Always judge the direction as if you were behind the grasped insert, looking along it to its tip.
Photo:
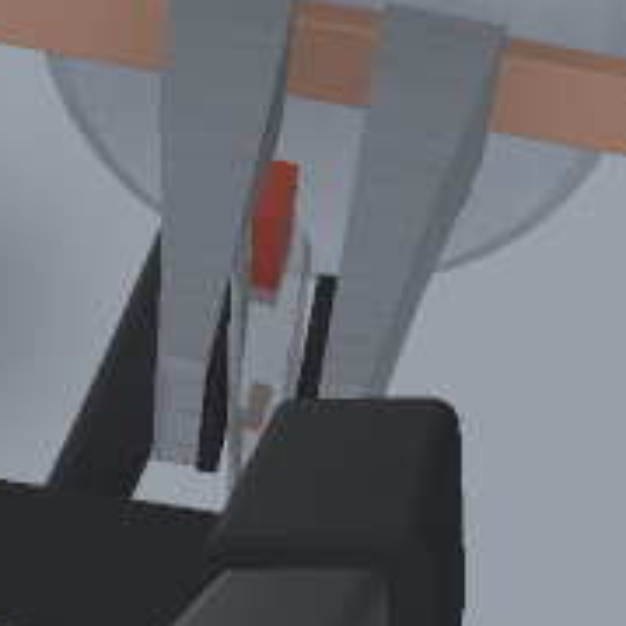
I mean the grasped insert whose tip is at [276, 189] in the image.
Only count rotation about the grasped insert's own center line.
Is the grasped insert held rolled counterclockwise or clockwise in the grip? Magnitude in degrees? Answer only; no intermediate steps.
Counterclockwise, 6 degrees
